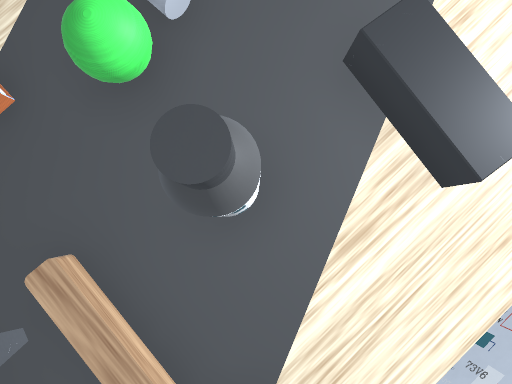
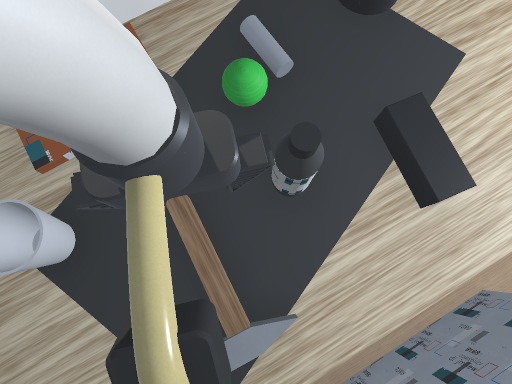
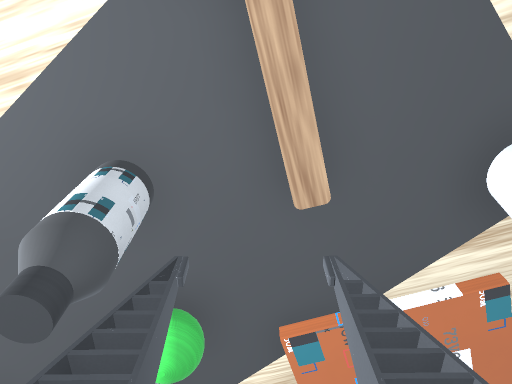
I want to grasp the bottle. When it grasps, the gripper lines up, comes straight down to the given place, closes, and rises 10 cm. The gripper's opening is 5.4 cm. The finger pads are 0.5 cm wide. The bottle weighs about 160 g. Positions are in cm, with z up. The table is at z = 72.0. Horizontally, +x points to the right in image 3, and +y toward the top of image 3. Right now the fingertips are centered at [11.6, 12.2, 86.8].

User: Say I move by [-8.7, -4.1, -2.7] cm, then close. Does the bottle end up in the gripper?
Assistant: No.

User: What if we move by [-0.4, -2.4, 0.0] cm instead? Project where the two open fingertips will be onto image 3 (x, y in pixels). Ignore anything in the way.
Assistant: [182, 308] and [308, 307]

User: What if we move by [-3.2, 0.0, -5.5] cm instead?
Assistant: [145, 202] and [246, 201]

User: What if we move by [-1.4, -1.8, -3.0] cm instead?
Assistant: [172, 256] and [281, 256]

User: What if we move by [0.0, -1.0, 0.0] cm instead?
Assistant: [190, 281] and [321, 281]

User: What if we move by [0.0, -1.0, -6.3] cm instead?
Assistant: [207, 212] and [303, 212]

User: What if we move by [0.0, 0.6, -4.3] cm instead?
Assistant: [201, 200] and [309, 200]

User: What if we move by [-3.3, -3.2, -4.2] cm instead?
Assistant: [143, 266] and [244, 265]
